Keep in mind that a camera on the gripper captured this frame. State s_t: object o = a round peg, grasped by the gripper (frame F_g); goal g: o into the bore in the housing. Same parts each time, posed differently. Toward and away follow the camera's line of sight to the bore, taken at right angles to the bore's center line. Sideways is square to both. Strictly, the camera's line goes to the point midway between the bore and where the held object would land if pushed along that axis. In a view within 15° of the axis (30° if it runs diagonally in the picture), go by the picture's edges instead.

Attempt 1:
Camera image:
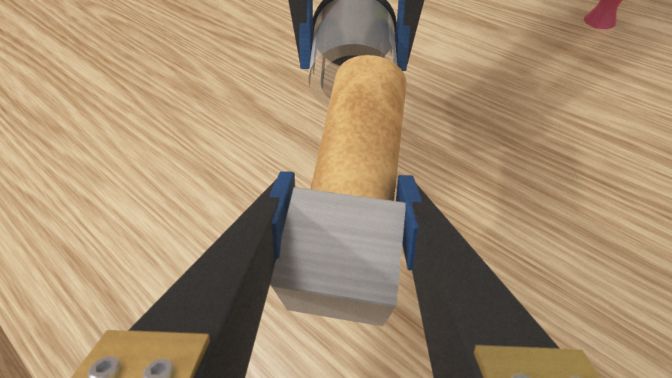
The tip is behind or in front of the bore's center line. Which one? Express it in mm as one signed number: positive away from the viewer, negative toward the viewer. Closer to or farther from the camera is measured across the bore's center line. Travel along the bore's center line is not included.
-12.0

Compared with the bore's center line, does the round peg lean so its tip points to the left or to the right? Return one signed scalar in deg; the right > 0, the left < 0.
7.4

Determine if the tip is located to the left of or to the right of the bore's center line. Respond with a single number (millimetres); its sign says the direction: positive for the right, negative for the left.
8.2

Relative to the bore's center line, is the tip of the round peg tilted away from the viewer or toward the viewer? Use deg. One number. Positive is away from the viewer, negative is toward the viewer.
-5.8
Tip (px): (370, 83)
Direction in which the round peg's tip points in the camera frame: [0.16, -0.87, 0.46]

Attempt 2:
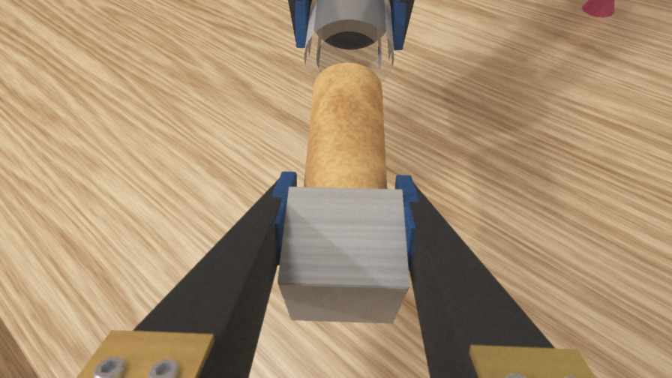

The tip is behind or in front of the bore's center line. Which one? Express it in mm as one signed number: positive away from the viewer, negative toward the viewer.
0.1

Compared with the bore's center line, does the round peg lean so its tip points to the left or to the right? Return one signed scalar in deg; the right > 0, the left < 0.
-0.4

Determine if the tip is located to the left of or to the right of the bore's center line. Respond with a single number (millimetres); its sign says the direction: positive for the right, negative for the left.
-0.2

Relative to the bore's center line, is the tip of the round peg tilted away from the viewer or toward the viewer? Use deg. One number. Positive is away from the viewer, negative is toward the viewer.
0.0
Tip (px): (347, 91)
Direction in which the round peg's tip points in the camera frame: [0.03, -0.83, 0.56]

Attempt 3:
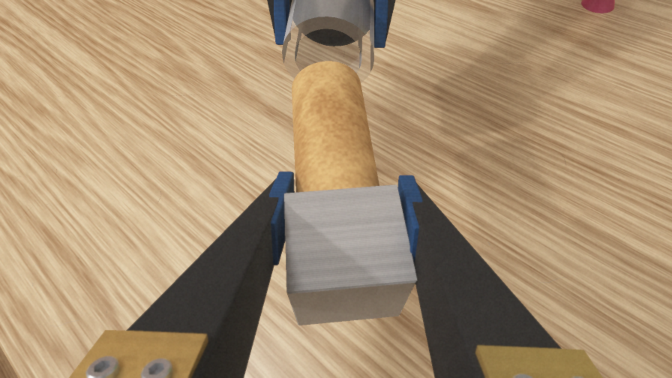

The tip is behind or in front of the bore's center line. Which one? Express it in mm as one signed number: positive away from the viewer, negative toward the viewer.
2.4

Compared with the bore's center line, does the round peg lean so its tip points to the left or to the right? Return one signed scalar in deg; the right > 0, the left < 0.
-8.3

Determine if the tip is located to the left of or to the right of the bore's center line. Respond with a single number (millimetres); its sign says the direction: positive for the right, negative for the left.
0.6

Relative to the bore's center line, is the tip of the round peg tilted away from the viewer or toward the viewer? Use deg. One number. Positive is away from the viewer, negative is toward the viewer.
0.8
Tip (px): (326, 89)
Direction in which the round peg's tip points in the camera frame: [-0.09, -0.84, 0.54]

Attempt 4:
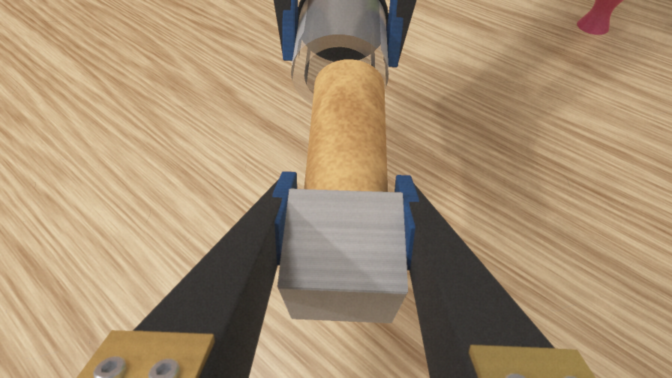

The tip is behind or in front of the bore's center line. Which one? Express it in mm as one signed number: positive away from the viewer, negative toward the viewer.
3.1

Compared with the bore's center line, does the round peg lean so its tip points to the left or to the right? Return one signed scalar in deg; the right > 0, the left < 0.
0.1

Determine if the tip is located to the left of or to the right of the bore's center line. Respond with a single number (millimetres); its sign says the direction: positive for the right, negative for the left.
4.5

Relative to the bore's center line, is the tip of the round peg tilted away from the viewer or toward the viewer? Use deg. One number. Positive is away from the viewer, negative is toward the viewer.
-2.3
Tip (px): (349, 87)
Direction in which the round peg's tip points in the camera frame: [0.04, -0.85, 0.53]

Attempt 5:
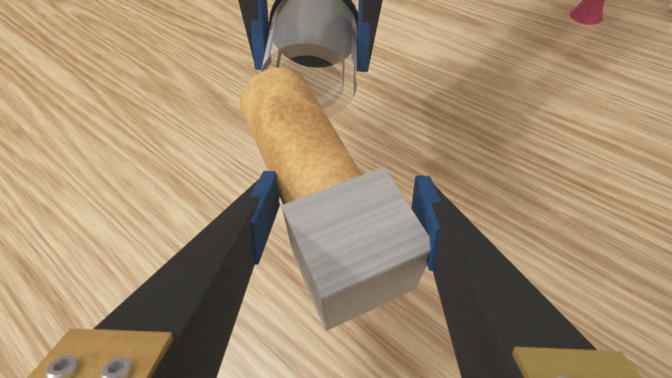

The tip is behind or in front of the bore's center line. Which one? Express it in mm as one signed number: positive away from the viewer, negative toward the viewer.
4.3

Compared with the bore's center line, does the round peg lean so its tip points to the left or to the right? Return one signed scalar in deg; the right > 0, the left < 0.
-25.7

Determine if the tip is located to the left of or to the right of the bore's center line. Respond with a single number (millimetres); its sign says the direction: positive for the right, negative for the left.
-14.5
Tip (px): (274, 97)
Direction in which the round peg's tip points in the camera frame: [-0.41, -0.76, 0.50]

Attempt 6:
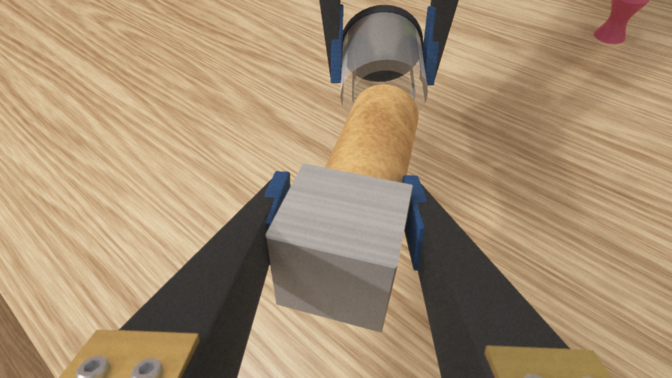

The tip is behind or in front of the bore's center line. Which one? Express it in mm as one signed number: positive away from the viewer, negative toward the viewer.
-2.2

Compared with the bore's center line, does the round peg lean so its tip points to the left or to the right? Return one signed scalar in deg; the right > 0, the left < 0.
11.3

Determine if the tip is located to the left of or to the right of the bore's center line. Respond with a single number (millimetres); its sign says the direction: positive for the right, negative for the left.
0.3

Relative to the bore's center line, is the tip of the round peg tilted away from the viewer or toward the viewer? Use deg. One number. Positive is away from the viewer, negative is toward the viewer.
12.6
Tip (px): (385, 114)
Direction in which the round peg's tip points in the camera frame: [0.26, -0.66, 0.70]

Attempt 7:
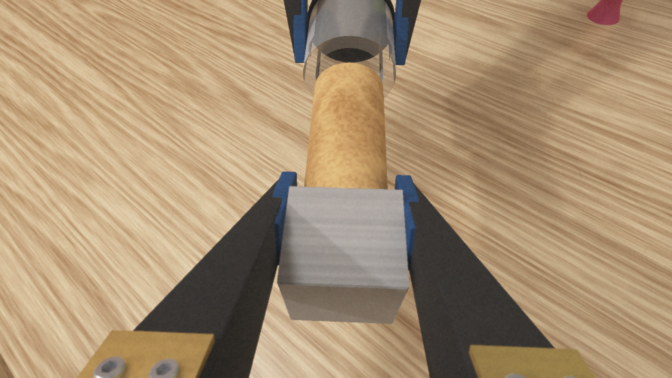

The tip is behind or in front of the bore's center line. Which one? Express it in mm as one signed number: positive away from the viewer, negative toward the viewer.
0.0

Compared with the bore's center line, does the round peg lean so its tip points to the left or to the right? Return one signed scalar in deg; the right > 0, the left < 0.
0.0

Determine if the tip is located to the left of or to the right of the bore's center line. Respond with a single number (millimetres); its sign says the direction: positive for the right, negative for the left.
0.0

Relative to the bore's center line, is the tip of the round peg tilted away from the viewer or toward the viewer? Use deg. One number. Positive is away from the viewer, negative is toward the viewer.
0.0
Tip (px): (348, 91)
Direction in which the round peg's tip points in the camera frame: [0.04, -0.83, 0.56]

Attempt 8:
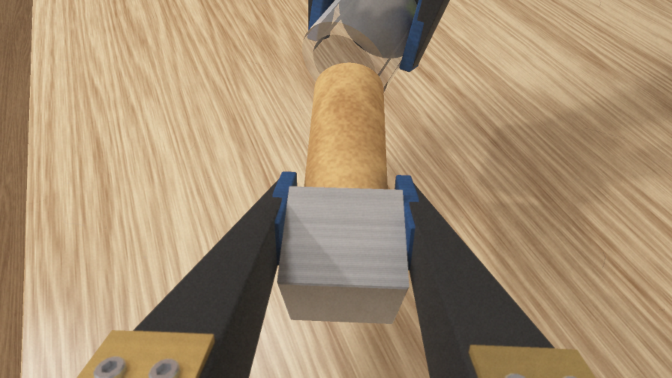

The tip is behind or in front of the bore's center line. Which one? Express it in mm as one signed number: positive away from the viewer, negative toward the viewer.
2.8

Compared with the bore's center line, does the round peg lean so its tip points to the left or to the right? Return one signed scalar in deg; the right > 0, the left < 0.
-21.6

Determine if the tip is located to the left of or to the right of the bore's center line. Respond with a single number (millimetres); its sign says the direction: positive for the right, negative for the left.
8.4

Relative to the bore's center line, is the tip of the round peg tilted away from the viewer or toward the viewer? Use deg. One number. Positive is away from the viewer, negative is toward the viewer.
13.5
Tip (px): (348, 91)
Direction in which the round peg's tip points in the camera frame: [0.04, -0.83, 0.56]
